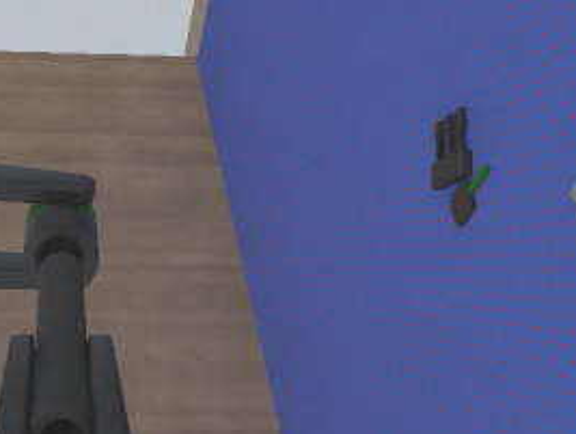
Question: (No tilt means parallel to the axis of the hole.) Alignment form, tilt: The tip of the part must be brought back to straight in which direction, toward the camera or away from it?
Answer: The tip must be brought back 5° toward the camera.

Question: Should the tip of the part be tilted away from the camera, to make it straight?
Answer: No
